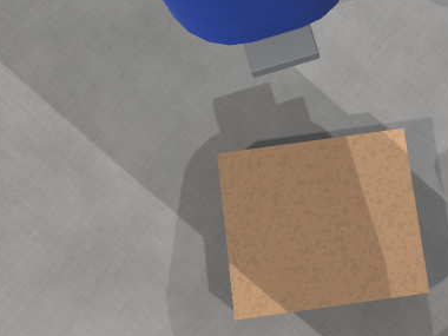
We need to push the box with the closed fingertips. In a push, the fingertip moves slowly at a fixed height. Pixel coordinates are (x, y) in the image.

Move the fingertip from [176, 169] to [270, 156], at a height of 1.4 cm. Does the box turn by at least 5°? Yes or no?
Yes
